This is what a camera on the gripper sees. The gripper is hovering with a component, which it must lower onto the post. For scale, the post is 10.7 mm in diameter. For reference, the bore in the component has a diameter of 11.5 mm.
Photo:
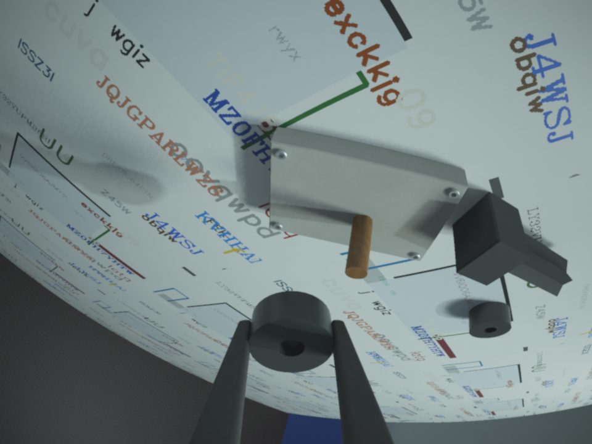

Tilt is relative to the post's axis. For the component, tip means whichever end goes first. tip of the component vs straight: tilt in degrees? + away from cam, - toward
+23°
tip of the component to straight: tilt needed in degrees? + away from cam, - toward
-23°
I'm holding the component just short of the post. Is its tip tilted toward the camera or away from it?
Away from the camera.
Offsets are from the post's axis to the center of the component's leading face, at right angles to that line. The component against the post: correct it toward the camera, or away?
toward the camera
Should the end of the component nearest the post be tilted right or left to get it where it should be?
right
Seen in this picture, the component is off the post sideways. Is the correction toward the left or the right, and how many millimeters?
Toward the right, 25 mm
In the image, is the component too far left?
Yes
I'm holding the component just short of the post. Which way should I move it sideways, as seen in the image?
Right.
